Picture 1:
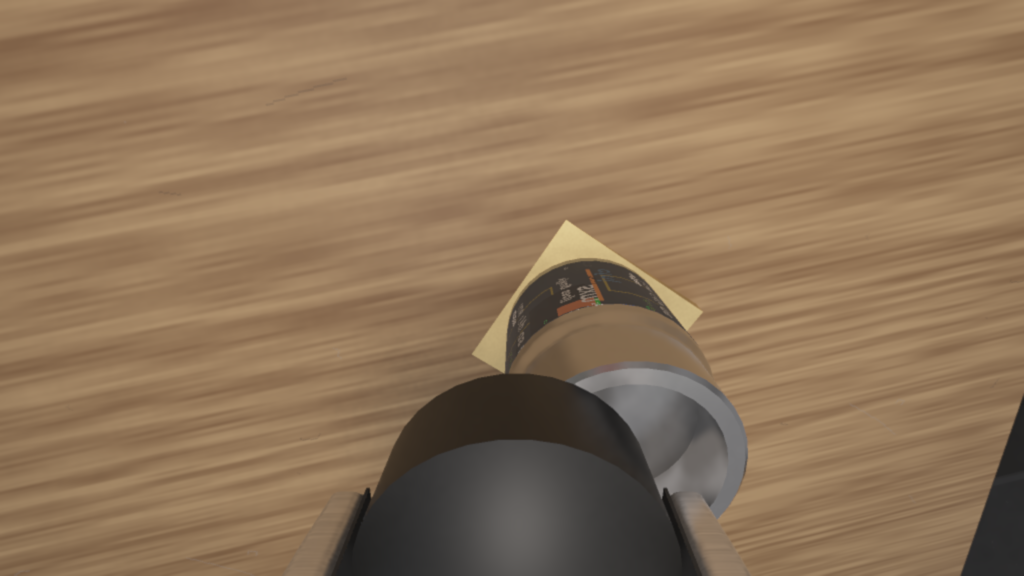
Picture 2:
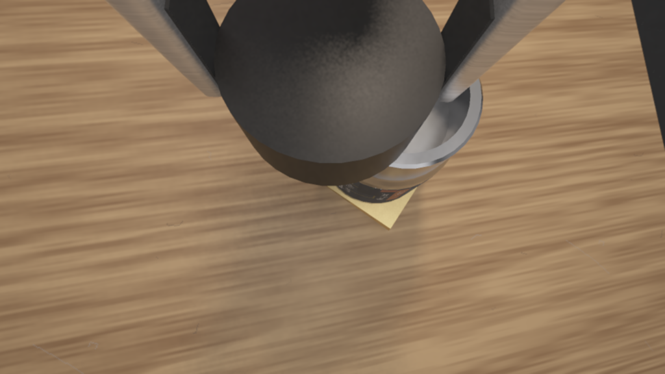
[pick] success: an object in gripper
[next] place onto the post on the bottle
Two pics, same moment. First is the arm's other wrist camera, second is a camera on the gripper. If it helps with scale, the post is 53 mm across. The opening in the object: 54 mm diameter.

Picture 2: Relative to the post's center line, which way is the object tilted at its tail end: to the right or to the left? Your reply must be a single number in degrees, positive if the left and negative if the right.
+1
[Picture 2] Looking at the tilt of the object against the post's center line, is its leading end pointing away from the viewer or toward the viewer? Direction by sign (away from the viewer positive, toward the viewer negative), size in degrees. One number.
-2
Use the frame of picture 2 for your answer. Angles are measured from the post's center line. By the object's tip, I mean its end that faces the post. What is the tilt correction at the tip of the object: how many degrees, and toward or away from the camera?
2° away from the camera
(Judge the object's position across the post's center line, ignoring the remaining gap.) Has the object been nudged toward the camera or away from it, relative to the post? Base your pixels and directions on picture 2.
Toward it
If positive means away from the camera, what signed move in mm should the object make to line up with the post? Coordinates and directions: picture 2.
+10.4 mm
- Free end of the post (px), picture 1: (629, 470)
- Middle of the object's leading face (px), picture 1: (517, 490)
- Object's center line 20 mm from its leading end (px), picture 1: (516, 566)
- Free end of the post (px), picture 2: (405, 90)
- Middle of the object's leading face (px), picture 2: (330, 99)
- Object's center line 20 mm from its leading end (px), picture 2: (330, 61)
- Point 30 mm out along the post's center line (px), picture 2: (435, 29)
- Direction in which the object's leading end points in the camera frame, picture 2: [-0.02, 0.22, 0.97]
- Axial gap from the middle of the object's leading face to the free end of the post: 1.4 mm
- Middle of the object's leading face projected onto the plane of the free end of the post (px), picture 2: (330, 101)
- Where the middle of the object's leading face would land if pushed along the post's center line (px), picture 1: (517, 486)
